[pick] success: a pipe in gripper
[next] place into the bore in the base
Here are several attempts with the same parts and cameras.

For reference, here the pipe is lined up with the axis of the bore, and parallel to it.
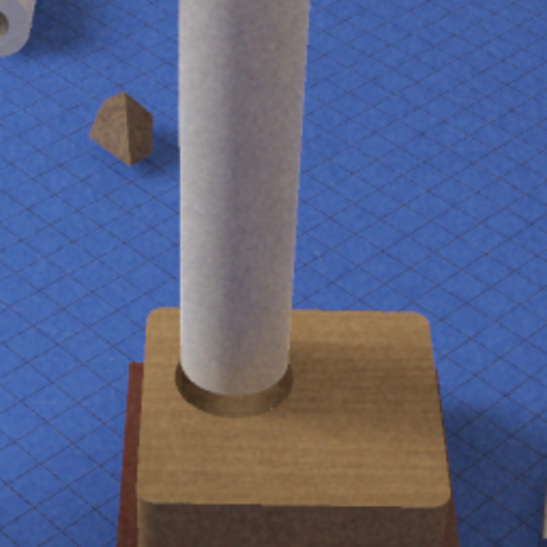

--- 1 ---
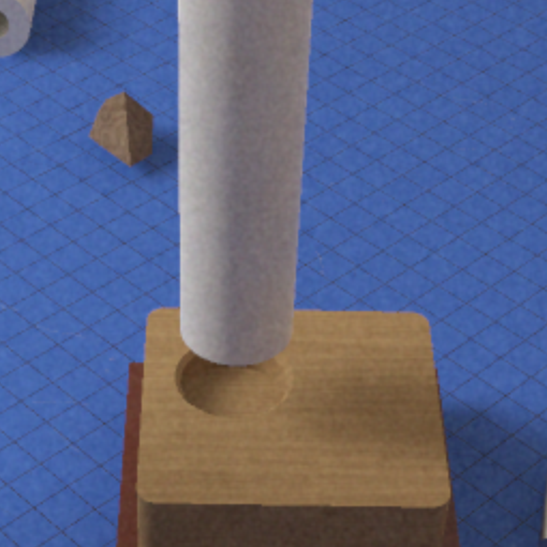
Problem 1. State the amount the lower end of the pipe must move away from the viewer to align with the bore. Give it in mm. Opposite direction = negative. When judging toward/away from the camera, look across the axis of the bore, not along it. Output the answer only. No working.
8.6
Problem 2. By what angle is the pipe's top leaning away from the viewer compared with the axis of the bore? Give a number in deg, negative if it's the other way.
0
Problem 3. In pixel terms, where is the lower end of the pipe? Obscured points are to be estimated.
(236, 327)
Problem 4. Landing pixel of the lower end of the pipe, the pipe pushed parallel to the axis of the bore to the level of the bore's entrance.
(234, 395)

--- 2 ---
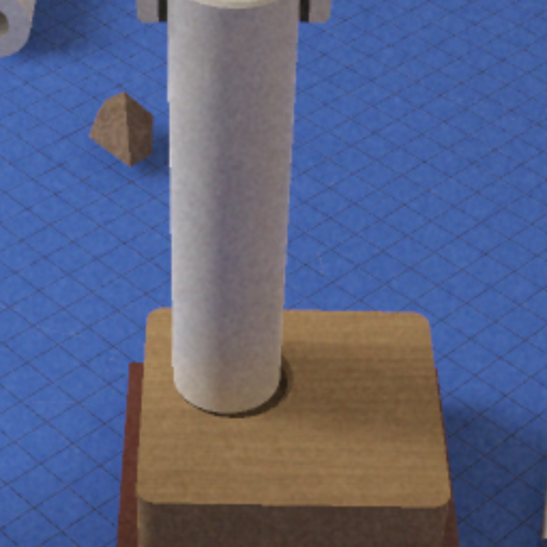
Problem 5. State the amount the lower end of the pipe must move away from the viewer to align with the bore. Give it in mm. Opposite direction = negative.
-0.1
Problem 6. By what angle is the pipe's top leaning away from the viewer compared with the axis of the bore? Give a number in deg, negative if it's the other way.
-2
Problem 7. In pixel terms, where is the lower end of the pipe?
(226, 374)
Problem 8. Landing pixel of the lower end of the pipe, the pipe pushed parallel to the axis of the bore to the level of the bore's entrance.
(226, 376)

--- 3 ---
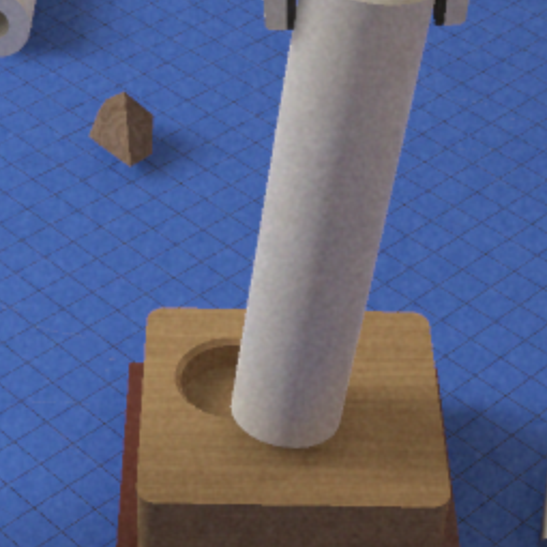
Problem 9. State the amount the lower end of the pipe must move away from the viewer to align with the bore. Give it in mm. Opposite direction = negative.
19.6
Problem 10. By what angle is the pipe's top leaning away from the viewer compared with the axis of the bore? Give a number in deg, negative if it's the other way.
5
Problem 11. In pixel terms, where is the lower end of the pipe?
(285, 411)
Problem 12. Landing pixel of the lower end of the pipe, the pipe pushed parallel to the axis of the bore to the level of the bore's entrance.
(285, 423)

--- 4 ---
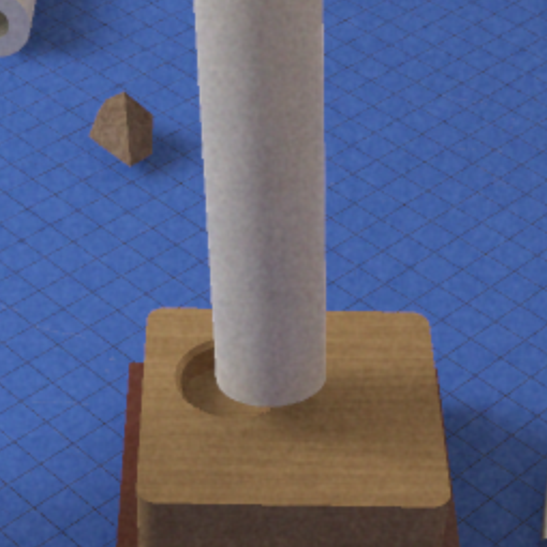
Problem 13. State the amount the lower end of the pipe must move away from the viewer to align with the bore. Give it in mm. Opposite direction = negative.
12.3
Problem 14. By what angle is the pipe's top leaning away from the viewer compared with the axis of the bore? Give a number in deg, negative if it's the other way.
9
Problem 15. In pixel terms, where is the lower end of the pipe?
(271, 375)
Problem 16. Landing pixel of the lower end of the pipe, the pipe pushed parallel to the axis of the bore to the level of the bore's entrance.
(269, 405)

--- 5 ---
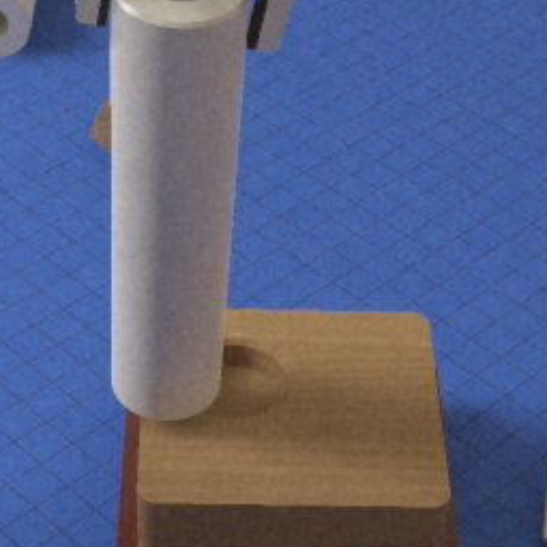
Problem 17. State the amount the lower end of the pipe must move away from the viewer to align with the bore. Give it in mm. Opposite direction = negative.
7.9
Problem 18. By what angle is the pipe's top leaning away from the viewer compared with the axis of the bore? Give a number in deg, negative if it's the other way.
-5
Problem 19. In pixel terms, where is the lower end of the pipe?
(165, 379)
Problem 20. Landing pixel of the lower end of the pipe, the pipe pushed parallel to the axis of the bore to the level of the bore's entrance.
(166, 393)
